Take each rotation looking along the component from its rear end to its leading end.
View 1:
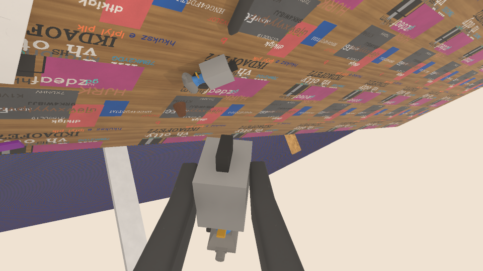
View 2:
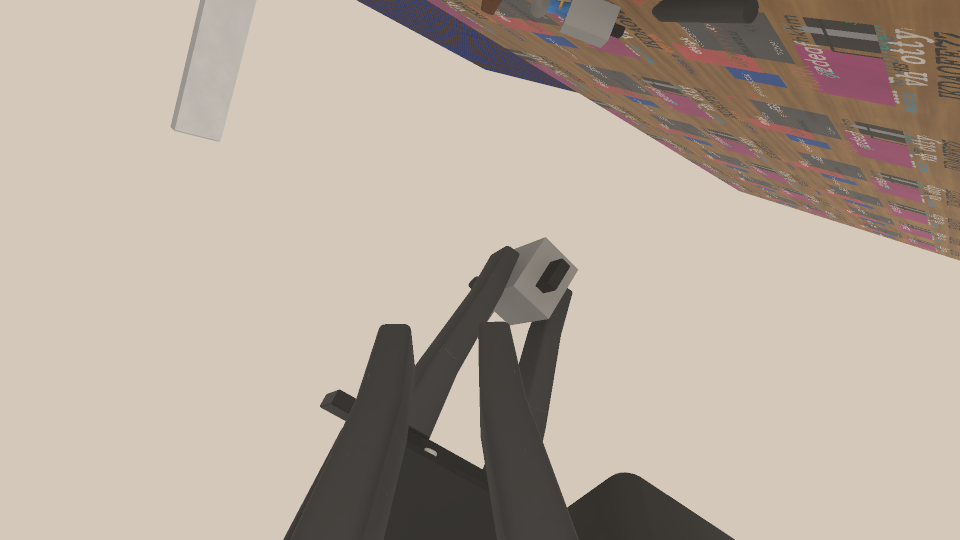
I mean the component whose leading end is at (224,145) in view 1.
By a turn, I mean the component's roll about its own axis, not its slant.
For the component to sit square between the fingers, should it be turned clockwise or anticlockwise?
Clockwise
